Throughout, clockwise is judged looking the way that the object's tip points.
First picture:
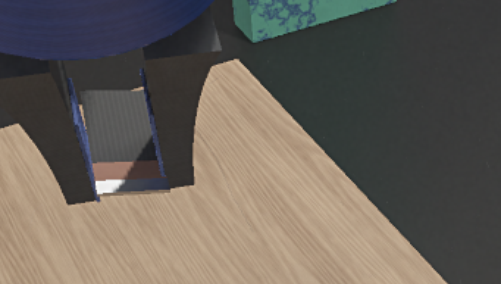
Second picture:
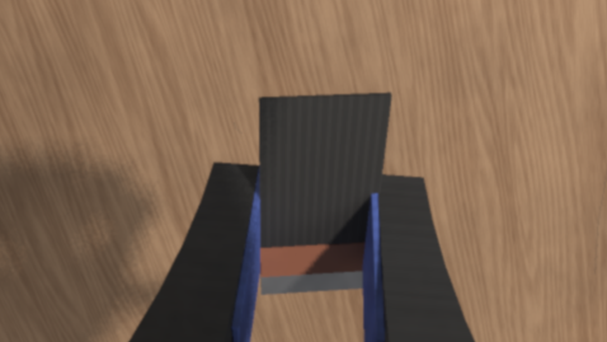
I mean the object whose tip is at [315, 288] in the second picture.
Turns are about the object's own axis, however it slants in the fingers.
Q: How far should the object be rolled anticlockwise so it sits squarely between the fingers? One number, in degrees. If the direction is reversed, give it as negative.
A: -9
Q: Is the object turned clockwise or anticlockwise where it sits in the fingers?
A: Anticlockwise
